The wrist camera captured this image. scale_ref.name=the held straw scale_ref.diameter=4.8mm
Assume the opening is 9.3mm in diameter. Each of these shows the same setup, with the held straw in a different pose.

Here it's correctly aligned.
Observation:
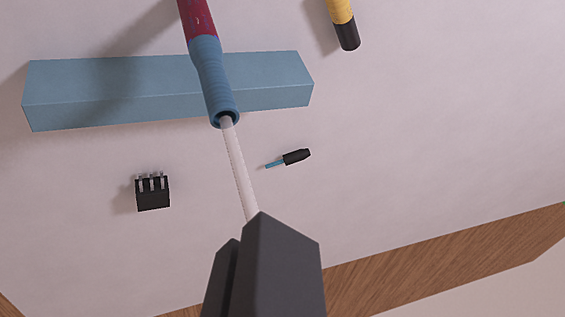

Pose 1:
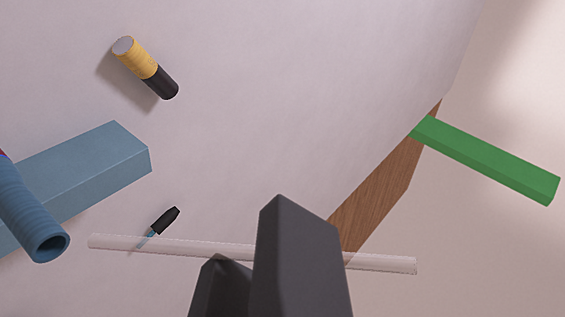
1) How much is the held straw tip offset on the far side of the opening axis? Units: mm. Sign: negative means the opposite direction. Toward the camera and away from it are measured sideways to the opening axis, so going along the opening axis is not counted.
-4.2
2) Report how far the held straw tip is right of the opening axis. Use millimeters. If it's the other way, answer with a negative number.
+9.6
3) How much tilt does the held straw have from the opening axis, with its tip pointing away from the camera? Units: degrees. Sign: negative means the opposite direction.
+4
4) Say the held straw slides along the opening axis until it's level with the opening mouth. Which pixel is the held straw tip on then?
(74, 220)
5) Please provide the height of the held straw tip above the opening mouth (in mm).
11.4

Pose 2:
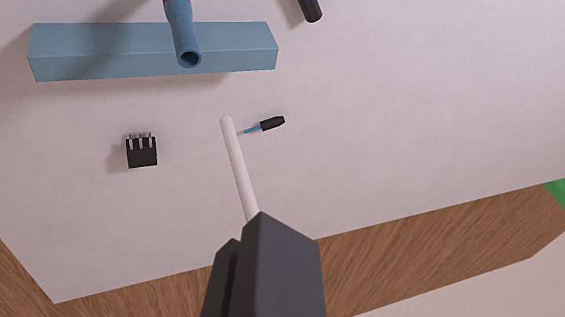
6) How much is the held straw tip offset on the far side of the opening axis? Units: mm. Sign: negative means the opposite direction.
-9.2
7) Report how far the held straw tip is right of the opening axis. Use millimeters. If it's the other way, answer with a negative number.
+8.6
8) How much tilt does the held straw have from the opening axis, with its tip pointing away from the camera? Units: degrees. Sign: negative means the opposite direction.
0
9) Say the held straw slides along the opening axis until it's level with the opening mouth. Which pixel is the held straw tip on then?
(203, 40)
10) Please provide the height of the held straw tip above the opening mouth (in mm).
54.9
